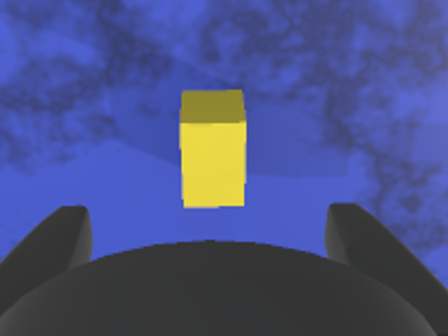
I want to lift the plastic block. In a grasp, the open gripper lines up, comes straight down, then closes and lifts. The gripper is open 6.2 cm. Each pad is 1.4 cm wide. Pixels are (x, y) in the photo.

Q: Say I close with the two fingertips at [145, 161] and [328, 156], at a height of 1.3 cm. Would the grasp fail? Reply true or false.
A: false
